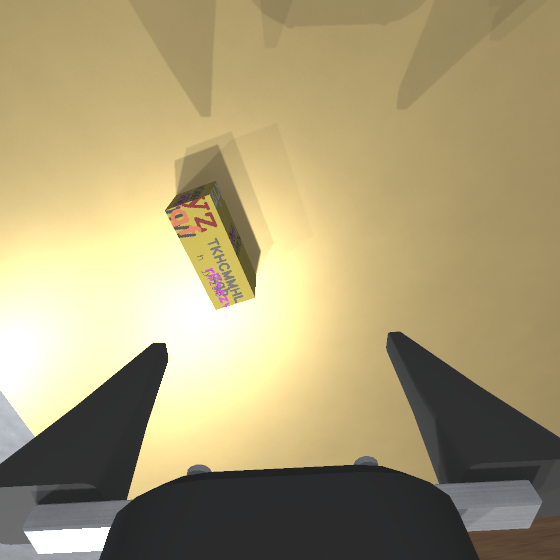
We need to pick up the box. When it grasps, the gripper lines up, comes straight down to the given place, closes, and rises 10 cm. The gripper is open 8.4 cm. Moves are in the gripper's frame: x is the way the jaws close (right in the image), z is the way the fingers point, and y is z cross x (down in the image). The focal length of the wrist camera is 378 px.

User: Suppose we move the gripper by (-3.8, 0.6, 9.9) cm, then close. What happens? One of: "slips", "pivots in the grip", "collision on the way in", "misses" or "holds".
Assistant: holds

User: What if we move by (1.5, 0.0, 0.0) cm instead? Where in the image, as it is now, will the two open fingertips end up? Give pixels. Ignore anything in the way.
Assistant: (206, 348) and (426, 338)

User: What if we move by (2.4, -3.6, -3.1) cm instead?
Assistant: (206, 315) and (520, 301)
